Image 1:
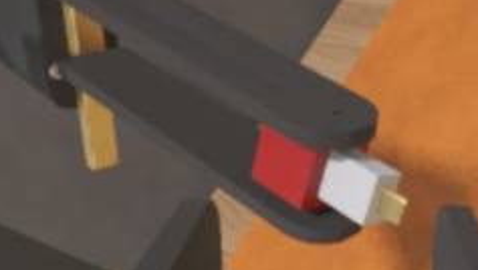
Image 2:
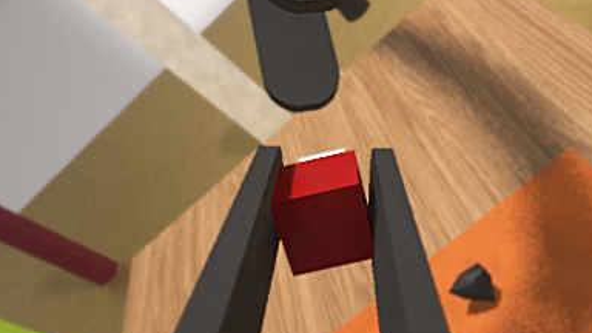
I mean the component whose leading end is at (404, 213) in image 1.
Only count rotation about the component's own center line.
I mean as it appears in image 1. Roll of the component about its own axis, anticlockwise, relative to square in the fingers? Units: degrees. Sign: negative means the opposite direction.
-15

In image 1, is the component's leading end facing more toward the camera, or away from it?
toward

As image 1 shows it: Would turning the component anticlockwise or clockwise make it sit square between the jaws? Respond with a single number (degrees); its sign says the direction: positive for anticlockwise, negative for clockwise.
15

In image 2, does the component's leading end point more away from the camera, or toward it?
away

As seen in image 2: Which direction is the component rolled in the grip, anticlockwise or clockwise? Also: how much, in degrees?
15° anticlockwise
